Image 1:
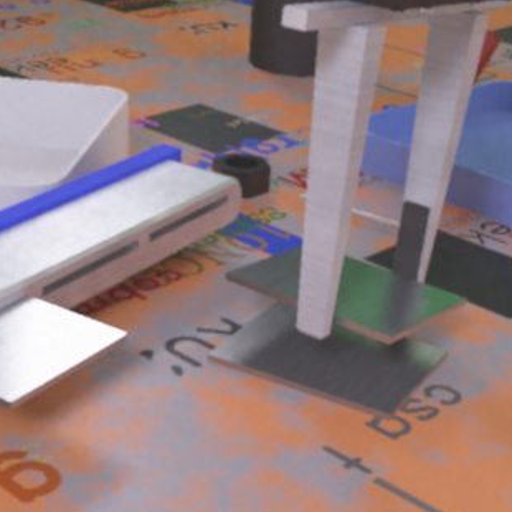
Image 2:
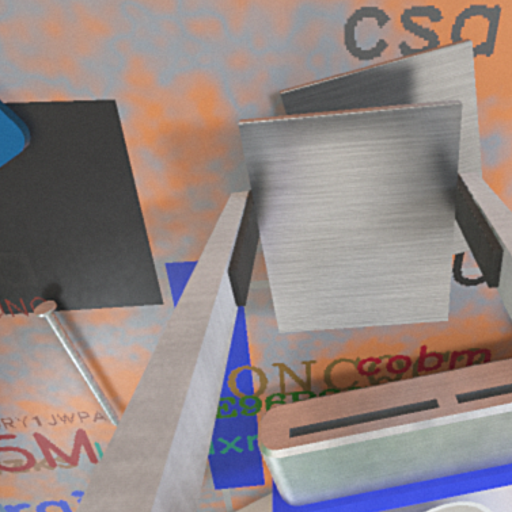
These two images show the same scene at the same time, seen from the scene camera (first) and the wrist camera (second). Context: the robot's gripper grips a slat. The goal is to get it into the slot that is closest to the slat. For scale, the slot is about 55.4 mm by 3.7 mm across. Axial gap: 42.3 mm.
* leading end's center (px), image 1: (268, 260)
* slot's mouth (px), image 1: (190, 217)
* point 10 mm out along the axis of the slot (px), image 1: (210, 223)
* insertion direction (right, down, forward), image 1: [-0.83, -0.31, 0.46]
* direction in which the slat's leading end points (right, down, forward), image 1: [-0.78, -0.34, 0.53]
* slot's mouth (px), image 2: (363, 418)
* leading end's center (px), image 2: (362, 324)
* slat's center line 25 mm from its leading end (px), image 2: (358, 263)
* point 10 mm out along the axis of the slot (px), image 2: (359, 401)
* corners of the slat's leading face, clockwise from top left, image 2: (279, 326), (445, 315), (447, 321), (279, 333)
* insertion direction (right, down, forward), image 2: [0.19, 0.84, 0.50]
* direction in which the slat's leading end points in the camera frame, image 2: [0.09, 0.86, 0.50]
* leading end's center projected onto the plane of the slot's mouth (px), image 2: (378, 403)
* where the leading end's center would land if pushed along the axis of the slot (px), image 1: (180, 232)
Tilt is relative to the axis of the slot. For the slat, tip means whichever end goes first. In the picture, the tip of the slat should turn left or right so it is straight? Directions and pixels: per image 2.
right
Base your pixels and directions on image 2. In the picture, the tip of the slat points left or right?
left
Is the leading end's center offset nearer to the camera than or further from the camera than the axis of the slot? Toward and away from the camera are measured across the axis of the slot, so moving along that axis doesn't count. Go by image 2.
further
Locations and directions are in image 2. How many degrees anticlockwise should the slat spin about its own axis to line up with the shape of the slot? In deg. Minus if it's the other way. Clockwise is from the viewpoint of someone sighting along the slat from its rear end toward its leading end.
+5
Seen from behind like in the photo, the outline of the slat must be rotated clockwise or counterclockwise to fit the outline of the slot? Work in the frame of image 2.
counterclockwise
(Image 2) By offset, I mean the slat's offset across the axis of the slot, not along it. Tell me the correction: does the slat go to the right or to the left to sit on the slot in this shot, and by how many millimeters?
To the left, 6.6 millimeters
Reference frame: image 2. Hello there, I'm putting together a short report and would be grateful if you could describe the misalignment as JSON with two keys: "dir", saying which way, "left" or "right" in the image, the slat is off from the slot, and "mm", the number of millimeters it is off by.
{"dir": "right", "mm": 6.6}
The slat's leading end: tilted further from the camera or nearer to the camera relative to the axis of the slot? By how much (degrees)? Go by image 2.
0 degrees
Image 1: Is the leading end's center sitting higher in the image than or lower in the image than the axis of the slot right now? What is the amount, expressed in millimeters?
7.0 mm lower
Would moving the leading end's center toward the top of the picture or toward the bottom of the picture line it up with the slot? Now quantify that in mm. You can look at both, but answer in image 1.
7.0 mm up
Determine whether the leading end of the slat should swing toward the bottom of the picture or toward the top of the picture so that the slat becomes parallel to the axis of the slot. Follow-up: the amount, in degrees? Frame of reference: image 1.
3 degrees down
